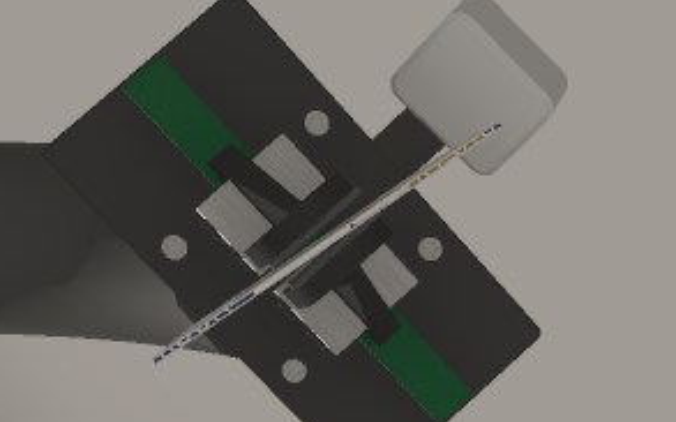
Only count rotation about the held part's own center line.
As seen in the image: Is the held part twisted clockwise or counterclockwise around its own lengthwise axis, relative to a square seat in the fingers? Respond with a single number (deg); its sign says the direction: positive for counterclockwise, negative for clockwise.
-6.7
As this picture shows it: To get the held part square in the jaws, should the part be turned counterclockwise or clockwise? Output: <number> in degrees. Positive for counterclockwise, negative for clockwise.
6.7
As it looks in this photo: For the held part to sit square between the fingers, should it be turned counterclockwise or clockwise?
Counterclockwise
